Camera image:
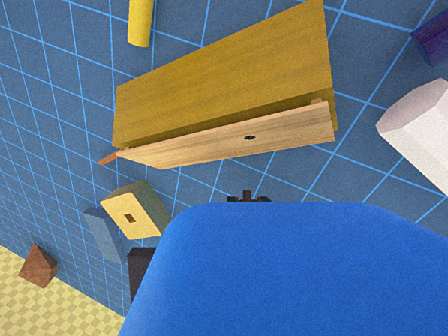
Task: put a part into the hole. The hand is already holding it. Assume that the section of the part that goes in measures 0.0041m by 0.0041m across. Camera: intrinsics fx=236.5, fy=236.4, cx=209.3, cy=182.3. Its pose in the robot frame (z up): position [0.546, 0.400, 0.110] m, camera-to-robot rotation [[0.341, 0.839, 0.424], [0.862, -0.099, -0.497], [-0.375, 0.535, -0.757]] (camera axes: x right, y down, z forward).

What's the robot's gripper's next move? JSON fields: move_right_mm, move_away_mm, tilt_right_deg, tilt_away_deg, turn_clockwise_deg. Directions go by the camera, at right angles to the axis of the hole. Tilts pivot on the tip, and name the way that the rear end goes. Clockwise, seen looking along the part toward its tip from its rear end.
{"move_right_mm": 2.2, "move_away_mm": -28.9, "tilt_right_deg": 0, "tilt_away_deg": 0, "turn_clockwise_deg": -22}

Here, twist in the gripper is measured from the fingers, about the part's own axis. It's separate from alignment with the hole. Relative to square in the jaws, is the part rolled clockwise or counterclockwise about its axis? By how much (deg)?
Can't tell exactly from this view: probably between 3 degrees clockwise and 55 degrees counterclockwise. I'd look again from closer, or from another side.

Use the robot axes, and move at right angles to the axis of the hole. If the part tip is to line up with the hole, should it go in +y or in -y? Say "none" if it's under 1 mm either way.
+y

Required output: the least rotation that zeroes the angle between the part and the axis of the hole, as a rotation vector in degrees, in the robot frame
[0, 0, 0]

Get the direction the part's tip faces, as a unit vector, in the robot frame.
[-0.74, 0.00, -0.67]

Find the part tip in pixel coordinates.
[246, 190]

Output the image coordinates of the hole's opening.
[249, 137]

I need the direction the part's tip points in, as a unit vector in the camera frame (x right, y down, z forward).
[0.00, -0.98, 0.19]

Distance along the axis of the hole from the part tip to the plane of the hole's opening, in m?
0.0171 m

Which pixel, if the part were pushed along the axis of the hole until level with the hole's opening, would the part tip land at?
[245, 158]
